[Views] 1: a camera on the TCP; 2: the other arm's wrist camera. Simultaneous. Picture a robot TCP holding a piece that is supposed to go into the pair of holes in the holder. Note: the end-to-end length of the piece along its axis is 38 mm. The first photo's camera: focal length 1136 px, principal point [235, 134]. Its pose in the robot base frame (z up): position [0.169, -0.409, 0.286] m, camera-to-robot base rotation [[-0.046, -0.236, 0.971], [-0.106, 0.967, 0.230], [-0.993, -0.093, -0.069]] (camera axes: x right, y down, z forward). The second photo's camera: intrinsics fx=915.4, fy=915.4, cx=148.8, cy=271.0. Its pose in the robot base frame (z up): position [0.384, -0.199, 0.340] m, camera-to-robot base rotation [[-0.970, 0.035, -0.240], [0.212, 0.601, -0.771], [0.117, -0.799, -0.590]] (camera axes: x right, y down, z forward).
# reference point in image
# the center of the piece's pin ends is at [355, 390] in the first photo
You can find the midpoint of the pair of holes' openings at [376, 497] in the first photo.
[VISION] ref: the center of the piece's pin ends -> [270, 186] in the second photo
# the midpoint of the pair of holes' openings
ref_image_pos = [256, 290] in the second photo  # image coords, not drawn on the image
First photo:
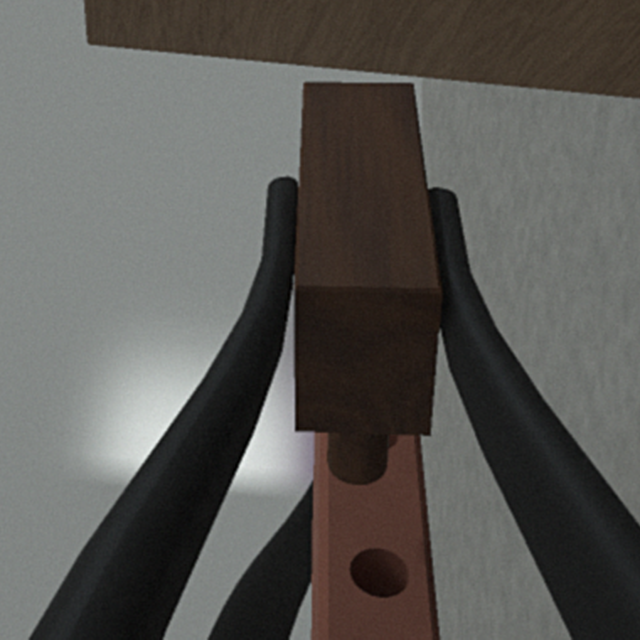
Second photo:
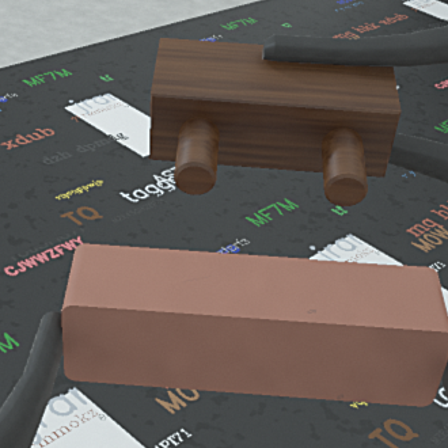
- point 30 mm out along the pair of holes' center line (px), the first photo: [397, 349]
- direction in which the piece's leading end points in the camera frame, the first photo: [0.03, 0.86, 0.51]

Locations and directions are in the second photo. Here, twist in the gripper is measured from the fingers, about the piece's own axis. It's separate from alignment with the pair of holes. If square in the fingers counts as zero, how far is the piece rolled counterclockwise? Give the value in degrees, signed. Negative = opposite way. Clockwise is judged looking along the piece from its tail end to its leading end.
0
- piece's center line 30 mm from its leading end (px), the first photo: [360, 220]
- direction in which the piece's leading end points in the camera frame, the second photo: [-0.10, 0.69, -0.71]
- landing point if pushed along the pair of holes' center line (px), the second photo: [273, 266]
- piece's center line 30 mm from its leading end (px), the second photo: [270, 97]

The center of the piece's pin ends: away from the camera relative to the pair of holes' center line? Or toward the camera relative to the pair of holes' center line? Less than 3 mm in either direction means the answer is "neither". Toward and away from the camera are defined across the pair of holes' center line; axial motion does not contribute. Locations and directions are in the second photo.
toward

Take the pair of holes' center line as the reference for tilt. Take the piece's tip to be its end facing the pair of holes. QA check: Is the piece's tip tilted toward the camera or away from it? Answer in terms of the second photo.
The tip is tilted 4° away from the camera.
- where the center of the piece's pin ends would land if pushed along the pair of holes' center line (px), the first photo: [341, 505]
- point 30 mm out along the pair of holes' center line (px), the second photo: [254, 190]
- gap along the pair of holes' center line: 23.7 mm

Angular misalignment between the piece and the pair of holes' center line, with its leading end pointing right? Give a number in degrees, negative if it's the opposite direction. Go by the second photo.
-2

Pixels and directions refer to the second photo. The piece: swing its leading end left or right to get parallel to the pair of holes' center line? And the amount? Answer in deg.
right, 2°

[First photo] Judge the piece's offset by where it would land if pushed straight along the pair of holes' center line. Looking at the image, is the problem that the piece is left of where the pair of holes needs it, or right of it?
It's left of it.

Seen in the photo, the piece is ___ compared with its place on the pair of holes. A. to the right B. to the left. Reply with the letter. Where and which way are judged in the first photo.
B
